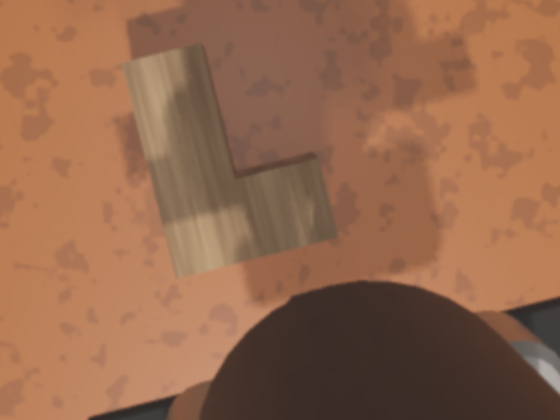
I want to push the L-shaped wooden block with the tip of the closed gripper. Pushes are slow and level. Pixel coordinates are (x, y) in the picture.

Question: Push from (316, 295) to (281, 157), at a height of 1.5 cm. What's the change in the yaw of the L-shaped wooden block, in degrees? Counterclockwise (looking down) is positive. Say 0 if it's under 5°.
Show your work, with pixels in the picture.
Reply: In the picture, it goes mostly up.
The center of mass is at (217, 170).
The push's line passes right of the center of mass.
Pushing up, right of the center of mass, turns it counterclockwise.
Answer: 20
